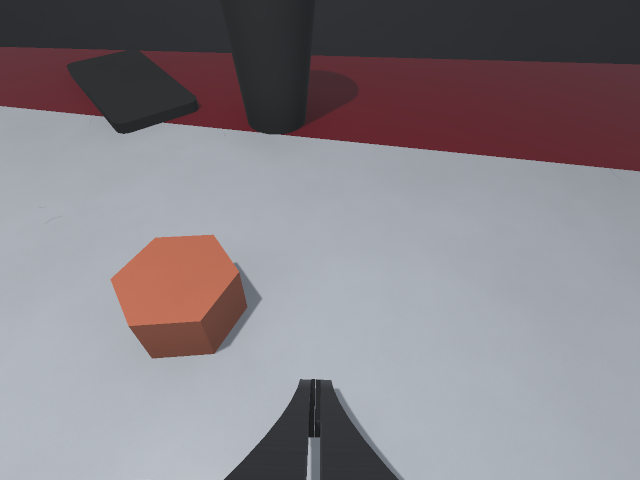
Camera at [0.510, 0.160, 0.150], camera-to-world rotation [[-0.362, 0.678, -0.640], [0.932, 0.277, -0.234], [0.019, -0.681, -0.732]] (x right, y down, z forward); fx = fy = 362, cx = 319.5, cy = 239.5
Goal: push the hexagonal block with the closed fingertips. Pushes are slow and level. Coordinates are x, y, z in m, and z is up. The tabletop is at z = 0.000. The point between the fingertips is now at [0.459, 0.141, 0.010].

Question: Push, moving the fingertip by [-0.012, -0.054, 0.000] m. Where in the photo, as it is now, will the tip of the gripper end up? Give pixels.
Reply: [211, 315]

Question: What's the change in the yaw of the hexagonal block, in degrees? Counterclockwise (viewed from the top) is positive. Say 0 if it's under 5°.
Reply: 0

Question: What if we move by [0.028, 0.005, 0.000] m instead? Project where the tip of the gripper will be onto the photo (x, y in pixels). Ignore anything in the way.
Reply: [297, 470]
